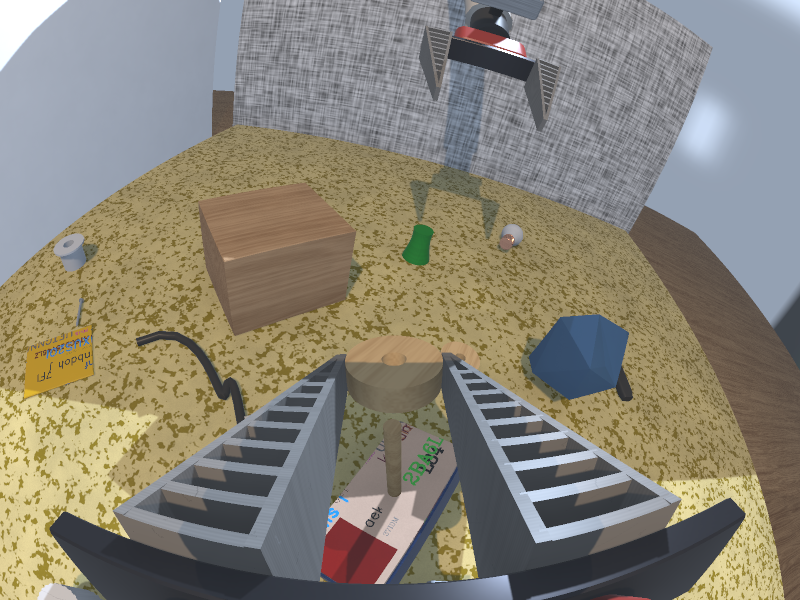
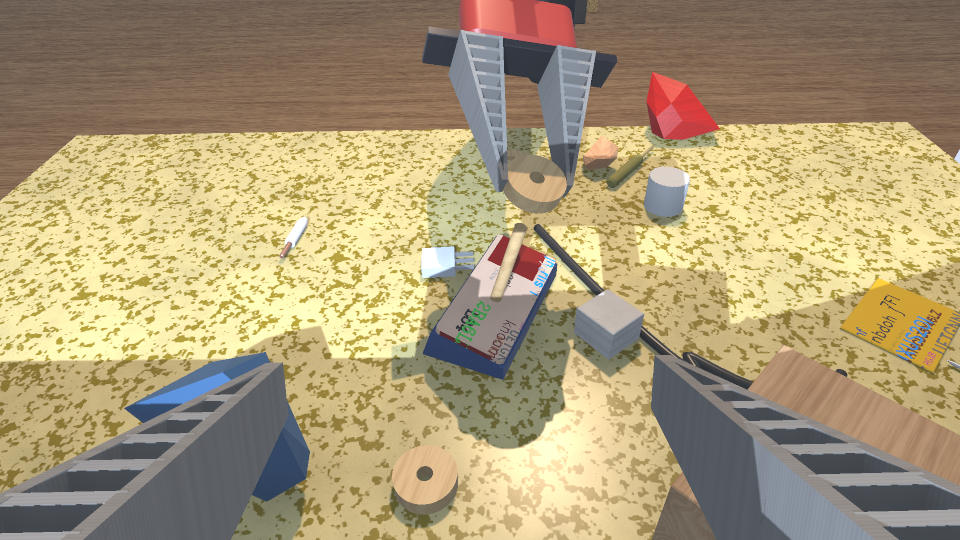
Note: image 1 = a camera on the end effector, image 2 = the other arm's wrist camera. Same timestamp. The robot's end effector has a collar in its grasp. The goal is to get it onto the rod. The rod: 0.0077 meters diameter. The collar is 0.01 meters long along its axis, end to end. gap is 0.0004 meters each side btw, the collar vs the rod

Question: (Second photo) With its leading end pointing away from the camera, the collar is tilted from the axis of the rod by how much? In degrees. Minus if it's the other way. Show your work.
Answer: Leading end at (531, 189)
10 mm back along its center line: (537, 177)
If it were straight, that would be at (536, 175)
The difference has a component of 1.9 px towards the camera
At about 1.05 px/mm, that's 1.9 / 1.05 = 1.8 mm
Its back end leans asin(1.8 / 10) = 10° that way, so its leading end points away from the camera
Answer: 10
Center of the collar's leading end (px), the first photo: (394, 382)
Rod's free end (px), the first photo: (392, 426)
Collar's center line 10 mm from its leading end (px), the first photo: (394, 359)
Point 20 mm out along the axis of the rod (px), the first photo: (391, 395)
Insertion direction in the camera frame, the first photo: [0.00, 0.83, 0.56]
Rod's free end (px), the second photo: (520, 227)
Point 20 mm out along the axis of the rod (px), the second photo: (530, 201)
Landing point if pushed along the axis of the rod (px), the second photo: (518, 226)
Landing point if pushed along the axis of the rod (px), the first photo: (395, 427)
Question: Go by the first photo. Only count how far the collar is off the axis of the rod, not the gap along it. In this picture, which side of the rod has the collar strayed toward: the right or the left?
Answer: It has strayed toward the right.
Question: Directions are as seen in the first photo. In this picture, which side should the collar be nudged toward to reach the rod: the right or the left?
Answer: It should be nudged toward the left.
